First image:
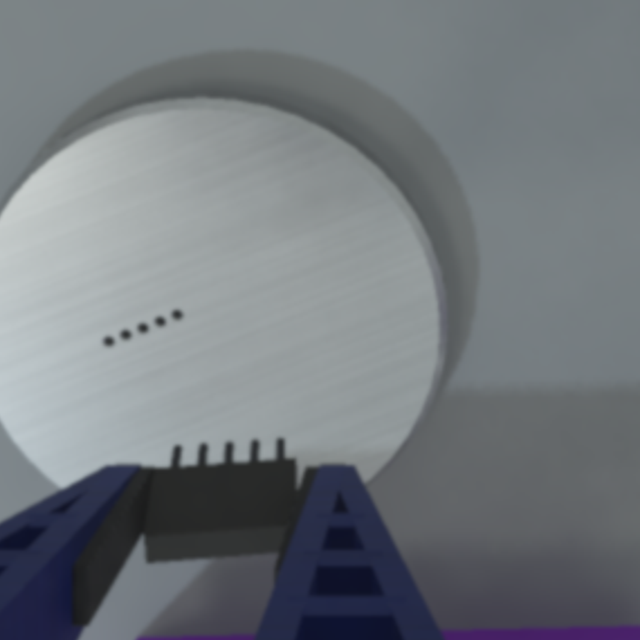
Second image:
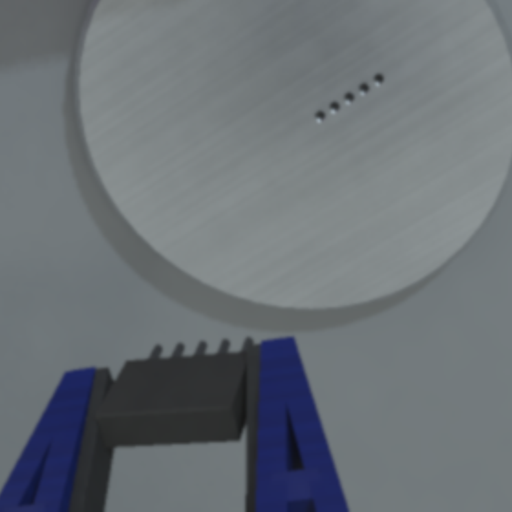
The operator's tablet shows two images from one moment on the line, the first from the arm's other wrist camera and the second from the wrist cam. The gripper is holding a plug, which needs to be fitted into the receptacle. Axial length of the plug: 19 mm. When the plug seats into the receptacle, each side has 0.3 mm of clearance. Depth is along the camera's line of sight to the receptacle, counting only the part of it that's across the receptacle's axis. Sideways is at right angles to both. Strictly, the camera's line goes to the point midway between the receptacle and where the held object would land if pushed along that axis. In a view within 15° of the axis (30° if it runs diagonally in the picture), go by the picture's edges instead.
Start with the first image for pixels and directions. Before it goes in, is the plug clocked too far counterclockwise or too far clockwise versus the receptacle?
clockwise
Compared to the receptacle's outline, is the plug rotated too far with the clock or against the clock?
with
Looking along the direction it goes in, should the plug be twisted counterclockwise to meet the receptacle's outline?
Yes.
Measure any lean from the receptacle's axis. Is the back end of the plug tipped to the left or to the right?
right
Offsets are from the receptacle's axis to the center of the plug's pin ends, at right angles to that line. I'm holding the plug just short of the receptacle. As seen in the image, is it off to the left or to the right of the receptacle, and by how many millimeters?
To the right, 19 mm
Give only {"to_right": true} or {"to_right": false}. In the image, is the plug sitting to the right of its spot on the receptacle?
{"to_right": true}
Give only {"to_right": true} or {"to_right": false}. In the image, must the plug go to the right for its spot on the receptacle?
{"to_right": false}
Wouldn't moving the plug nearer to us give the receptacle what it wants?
No
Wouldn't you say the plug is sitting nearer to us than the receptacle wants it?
Yes
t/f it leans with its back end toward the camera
false
